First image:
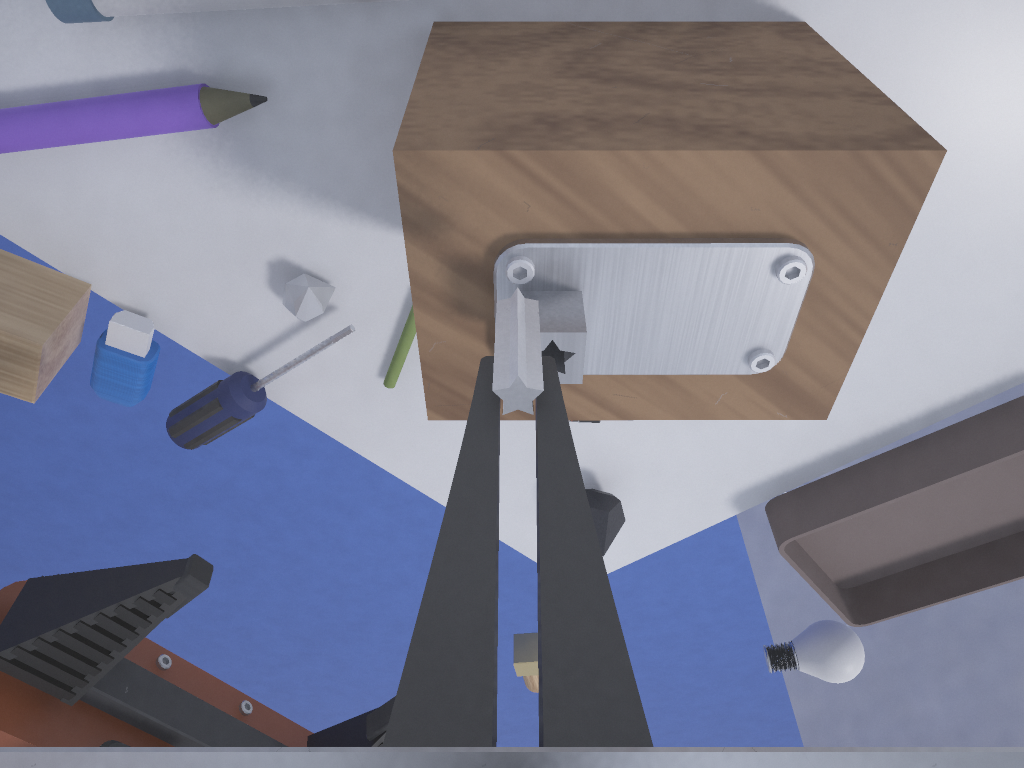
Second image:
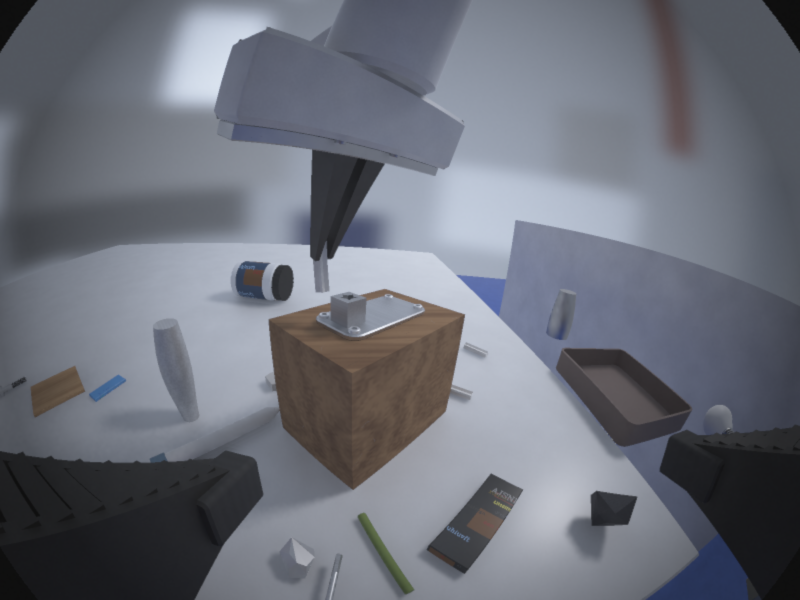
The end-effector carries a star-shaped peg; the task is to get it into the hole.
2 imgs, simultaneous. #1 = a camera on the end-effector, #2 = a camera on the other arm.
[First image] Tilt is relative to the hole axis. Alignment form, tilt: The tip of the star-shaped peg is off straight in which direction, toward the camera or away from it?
The tip is off straight by 9° away from the camera.
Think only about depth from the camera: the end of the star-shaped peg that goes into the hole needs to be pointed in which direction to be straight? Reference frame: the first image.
Toward the camera
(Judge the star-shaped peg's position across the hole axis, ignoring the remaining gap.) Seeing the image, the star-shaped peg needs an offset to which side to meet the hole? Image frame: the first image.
The right
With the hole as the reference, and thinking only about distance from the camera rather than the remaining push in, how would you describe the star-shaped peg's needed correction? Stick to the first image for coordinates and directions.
Further from the camera
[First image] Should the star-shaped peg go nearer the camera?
No
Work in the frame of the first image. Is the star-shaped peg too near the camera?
Yes
